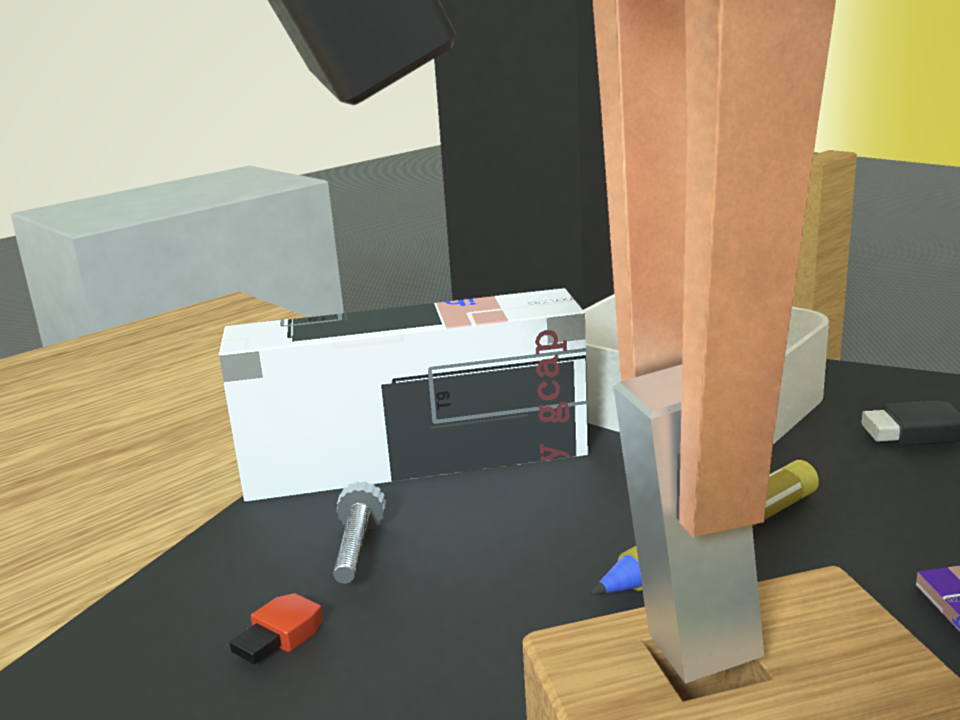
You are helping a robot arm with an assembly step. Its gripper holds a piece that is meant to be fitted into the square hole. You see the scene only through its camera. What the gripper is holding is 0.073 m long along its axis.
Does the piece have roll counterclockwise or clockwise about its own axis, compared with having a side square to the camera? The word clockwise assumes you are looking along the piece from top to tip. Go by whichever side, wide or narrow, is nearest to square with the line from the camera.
Counterclockwise
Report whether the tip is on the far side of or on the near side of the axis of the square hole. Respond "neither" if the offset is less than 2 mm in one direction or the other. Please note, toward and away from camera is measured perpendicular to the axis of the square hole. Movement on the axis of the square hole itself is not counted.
neither
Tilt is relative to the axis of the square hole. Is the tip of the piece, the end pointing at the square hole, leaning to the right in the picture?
Yes
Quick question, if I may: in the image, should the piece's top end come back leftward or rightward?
It should come back 7° rightward.
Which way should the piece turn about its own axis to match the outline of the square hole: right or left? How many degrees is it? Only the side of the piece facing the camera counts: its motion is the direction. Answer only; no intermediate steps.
1° left
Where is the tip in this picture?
[705, 648]
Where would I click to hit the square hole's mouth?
[706, 658]
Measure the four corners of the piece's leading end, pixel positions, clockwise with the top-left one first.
[655, 639], [721, 617], [757, 658], [688, 682]
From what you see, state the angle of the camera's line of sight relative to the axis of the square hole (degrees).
51
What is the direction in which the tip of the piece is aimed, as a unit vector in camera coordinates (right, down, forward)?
[0.18, 0.92, 0.36]
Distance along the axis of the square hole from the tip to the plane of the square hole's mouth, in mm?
3 mm
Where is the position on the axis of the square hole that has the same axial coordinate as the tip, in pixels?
[706, 647]
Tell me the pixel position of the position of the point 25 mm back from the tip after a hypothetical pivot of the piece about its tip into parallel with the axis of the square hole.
[707, 564]
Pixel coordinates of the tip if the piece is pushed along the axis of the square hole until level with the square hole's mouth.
[705, 659]
